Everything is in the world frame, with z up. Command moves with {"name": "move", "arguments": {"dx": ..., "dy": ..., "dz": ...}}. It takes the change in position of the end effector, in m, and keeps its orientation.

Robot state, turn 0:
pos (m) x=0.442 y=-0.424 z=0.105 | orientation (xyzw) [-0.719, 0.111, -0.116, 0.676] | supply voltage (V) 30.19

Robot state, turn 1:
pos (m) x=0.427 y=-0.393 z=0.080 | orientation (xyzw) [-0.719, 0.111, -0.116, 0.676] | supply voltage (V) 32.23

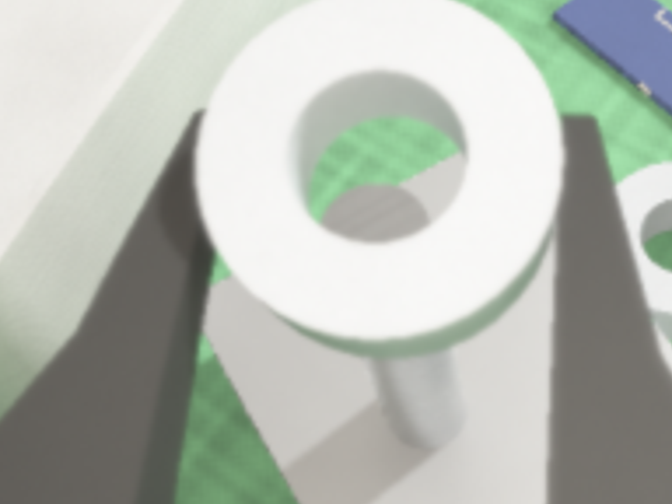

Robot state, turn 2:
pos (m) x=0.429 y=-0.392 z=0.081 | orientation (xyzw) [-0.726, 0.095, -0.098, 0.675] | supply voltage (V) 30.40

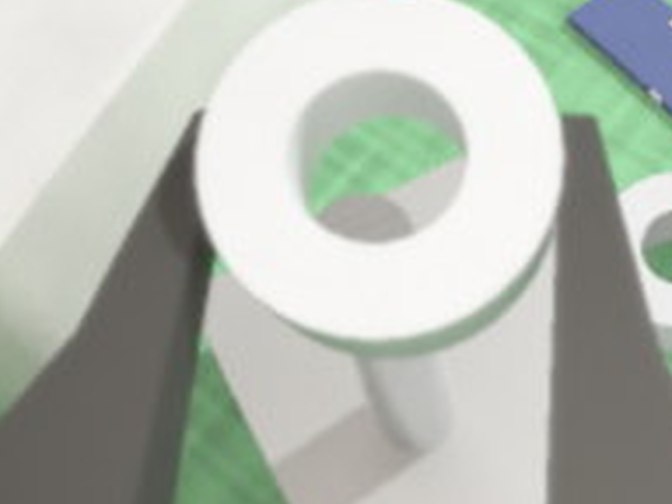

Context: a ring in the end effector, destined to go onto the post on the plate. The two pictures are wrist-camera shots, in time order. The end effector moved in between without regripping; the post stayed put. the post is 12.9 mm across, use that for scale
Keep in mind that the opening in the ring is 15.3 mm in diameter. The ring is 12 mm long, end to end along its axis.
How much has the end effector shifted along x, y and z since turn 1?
x=0.002 y=0.001 z=0.001
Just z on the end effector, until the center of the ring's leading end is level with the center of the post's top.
{"name": "move", "arguments": {"dx": 0.000, "dy": 0.000, "dz": -0.026}}
